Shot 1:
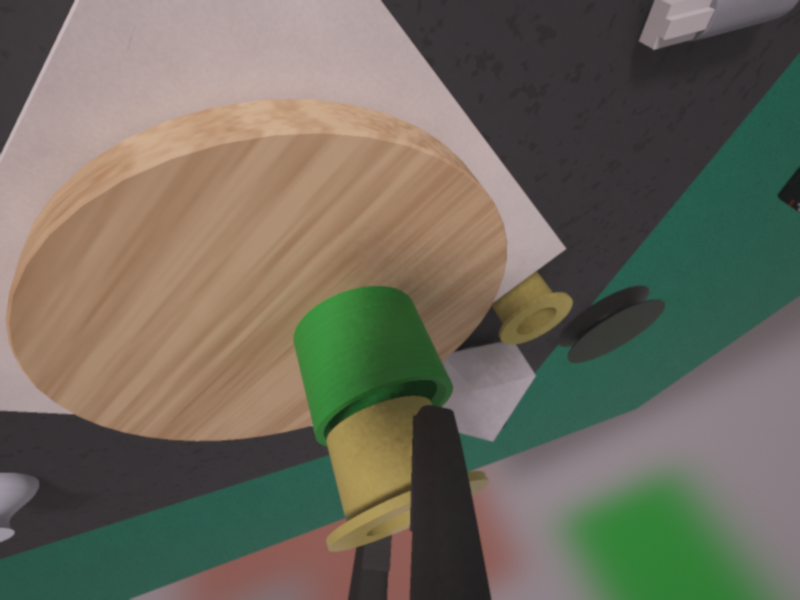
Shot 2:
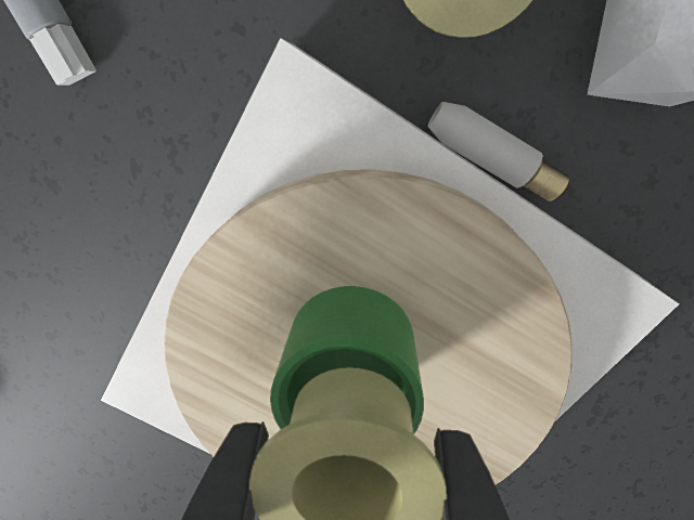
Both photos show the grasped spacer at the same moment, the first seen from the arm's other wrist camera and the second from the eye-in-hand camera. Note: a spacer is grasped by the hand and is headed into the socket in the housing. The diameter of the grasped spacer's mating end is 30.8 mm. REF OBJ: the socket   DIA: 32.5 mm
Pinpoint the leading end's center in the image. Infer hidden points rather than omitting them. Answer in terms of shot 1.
[380, 424]

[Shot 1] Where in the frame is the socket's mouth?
[387, 414]

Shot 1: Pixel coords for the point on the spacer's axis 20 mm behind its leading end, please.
[405, 498]

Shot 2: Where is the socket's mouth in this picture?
[346, 405]

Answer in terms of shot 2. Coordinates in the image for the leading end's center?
[351, 416]

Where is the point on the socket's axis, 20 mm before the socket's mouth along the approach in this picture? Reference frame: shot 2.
[341, 466]

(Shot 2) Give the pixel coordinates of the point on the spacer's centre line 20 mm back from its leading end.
[347, 480]

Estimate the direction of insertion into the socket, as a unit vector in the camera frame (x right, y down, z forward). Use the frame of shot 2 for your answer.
[0.06, -0.37, 0.93]

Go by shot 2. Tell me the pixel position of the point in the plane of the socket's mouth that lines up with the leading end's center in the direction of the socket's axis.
[352, 412]

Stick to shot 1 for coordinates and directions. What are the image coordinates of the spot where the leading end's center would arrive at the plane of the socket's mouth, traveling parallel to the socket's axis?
[378, 418]

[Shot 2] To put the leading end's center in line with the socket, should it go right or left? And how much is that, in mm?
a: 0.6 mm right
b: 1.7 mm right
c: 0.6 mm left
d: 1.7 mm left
d

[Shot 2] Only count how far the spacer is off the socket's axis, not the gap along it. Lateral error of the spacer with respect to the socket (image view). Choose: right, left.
Right

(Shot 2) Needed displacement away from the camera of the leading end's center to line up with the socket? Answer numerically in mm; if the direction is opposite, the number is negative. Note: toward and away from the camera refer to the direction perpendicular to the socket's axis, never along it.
-2.1

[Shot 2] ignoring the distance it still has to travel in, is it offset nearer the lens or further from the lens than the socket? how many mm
further from the lens, 2.1 mm
